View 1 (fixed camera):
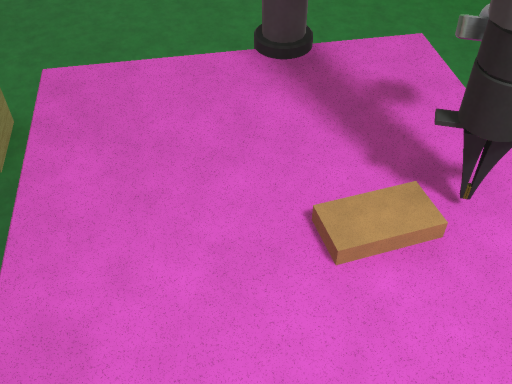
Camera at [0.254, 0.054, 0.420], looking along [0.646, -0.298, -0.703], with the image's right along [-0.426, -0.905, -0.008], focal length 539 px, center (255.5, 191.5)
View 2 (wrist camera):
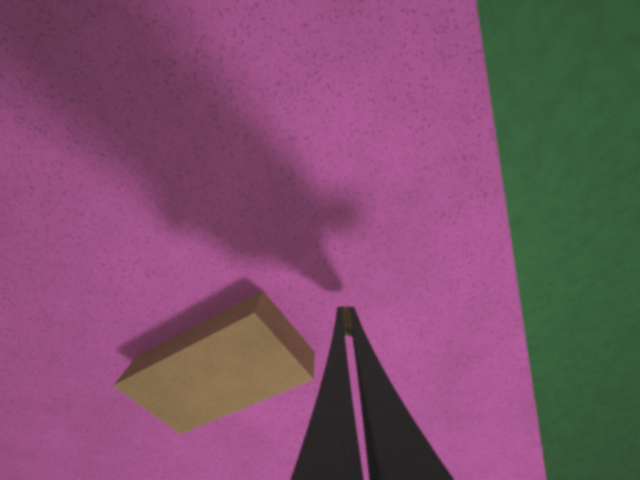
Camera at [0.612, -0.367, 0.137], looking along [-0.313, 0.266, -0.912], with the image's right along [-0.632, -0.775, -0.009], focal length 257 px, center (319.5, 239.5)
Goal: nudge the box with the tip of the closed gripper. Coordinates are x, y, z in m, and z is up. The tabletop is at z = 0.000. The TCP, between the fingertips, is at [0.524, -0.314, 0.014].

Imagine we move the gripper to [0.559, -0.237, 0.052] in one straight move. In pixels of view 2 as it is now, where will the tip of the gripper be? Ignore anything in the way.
[186, 393]

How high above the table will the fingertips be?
0.052 m

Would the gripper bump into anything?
No.
